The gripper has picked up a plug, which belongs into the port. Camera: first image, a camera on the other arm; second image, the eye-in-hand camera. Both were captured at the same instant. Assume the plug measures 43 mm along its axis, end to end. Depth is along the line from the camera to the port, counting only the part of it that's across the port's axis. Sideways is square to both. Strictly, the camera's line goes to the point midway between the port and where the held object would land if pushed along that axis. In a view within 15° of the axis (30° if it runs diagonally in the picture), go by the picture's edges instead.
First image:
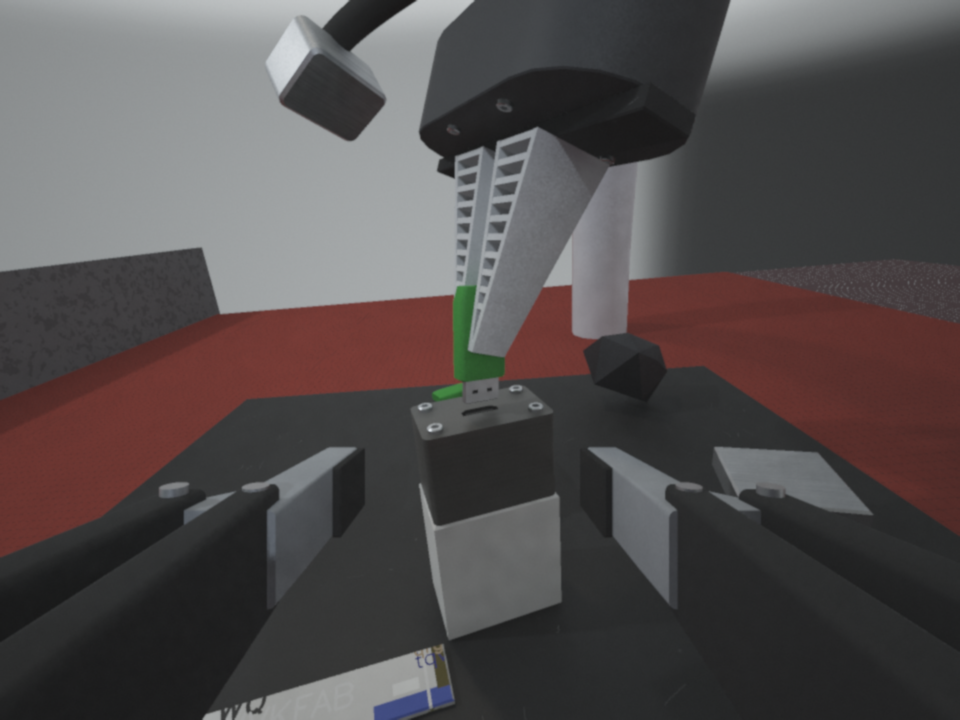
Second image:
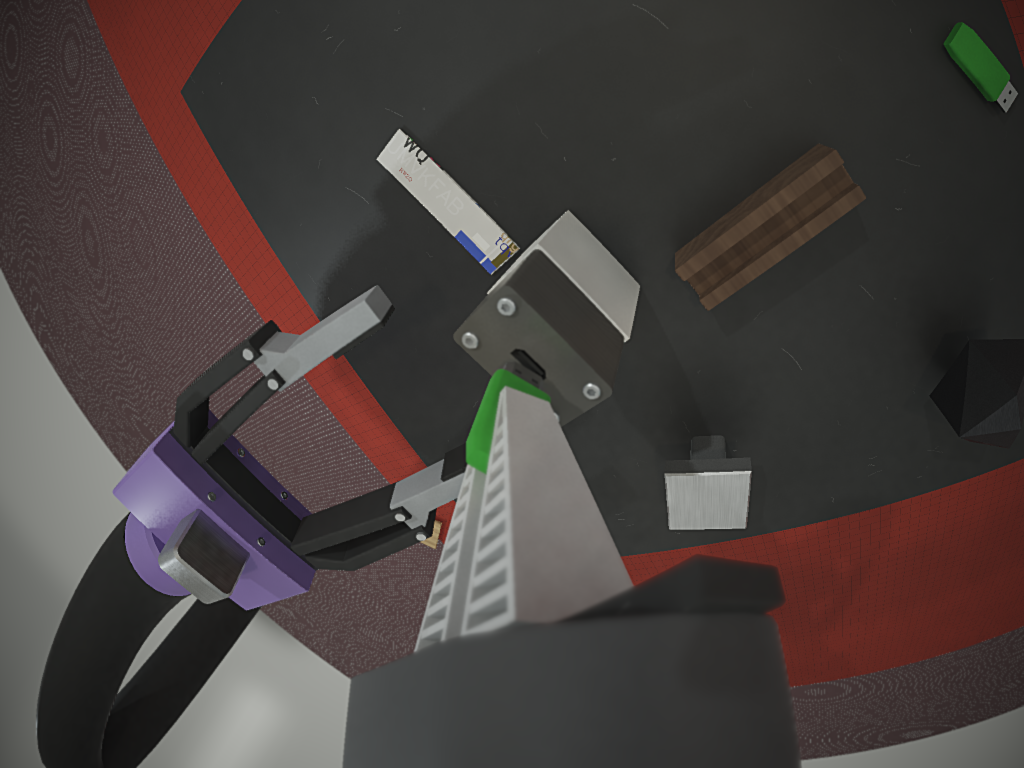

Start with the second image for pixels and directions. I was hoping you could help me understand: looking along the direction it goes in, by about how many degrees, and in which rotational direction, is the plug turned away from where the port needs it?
11.5° counterclockwise
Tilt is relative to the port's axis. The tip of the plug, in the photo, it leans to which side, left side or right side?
left
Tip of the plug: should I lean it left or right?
Right.
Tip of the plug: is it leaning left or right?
Left.
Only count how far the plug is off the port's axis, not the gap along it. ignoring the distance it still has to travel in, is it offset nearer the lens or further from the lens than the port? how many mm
further from the lens, 0.8 mm
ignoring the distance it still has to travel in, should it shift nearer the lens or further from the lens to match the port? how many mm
nearer the lens, 0.8 mm
